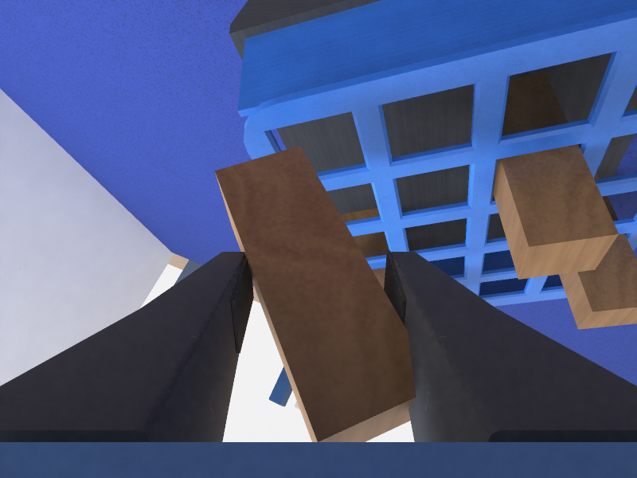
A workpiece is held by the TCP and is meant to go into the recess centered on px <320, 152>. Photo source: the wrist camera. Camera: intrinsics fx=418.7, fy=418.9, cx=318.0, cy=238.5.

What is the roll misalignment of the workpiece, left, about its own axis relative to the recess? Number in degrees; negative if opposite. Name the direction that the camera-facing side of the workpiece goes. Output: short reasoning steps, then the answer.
Across its tip, its midline runs from (223, 200) to (302, 176)
Matched to the recess, that would run from (227, 207) to (300, 169)
So it's rolled about 15° right
Final answer: -15

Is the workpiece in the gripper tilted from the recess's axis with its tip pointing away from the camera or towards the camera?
Away

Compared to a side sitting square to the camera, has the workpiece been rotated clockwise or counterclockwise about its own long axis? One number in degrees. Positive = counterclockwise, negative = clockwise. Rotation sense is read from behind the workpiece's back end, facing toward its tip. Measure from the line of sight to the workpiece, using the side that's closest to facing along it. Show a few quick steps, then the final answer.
Across its tip, its midline runs from (223, 200) to (302, 176)
Square to the camera, that would run from (225, 205) to (301, 171)
So it's rolled about 10° clockwise
Final answer: -10

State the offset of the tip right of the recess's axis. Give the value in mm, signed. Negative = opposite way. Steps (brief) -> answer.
Tip at (263, 188), recess at (320, 152)
Gap along the axis ≈ 21.4 mm
Pushed straight in, it lands at (266, 142)
Its miss has a component of 54.5 px left
Scale that way ≈ 2.62 px/mm
Offset = 54.5 / 2.62 = 20.8 mm
Final answer: -20.8

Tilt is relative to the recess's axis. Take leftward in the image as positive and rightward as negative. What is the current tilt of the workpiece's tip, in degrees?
21°

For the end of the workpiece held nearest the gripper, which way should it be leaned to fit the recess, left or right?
left

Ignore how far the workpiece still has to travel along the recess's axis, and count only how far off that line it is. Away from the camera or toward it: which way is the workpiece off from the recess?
toward

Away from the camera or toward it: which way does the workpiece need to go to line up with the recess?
away

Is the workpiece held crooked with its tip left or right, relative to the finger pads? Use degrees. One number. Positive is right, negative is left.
-23

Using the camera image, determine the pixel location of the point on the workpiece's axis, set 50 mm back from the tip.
(318, 307)

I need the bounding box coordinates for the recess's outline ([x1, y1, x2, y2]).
[268, 114, 366, 183]

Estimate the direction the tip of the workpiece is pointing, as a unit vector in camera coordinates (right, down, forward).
[-0.38, -0.74, 0.55]

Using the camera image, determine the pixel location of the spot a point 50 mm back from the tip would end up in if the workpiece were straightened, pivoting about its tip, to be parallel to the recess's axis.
(256, 326)

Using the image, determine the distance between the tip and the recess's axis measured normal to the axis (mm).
21.3 mm
